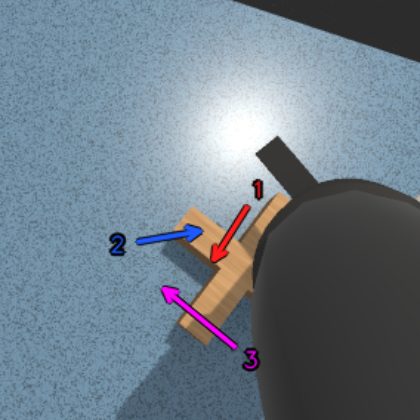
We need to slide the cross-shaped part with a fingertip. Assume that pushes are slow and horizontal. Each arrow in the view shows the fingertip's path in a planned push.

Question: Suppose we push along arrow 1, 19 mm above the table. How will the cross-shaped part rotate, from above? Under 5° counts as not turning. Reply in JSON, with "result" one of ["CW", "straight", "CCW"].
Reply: {"result": "CCW"}
